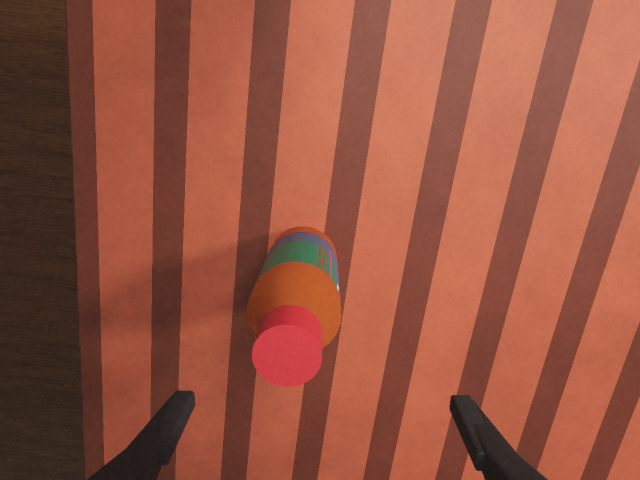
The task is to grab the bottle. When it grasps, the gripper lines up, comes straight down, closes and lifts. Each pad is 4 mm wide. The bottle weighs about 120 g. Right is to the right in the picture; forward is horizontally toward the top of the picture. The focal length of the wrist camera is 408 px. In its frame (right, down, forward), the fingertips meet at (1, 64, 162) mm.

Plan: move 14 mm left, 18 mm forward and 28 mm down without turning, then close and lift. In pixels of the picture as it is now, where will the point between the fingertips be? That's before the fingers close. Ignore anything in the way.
(291, 325)

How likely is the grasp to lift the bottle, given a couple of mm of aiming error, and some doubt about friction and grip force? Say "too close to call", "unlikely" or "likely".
likely
